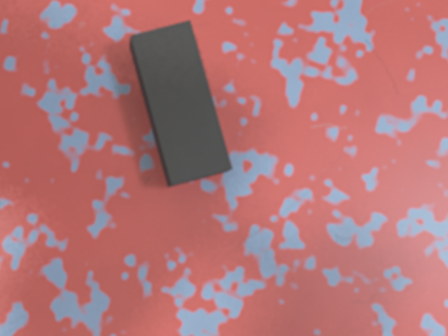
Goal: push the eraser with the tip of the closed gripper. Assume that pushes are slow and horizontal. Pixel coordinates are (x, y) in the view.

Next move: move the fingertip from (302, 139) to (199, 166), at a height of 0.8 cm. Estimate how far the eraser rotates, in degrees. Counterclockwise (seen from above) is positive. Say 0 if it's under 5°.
-31
